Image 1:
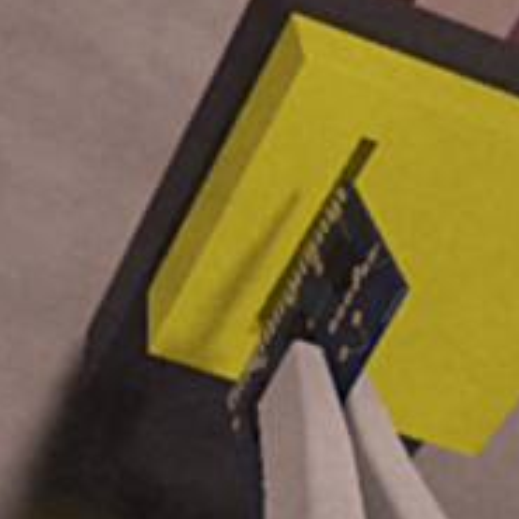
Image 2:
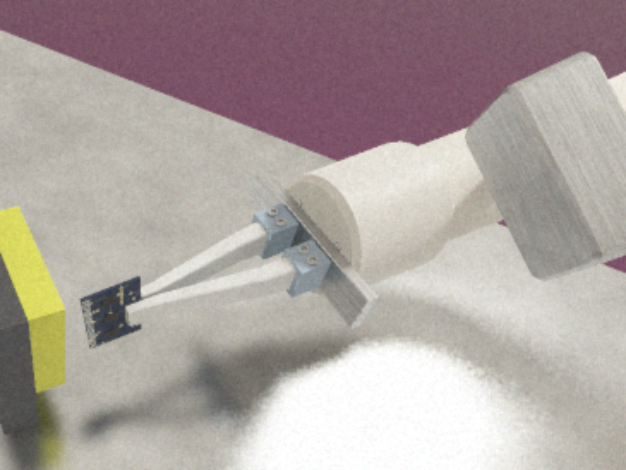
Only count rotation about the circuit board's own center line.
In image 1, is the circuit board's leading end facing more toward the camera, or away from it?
away
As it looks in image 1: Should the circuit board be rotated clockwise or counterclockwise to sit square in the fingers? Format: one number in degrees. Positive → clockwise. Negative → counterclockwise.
0
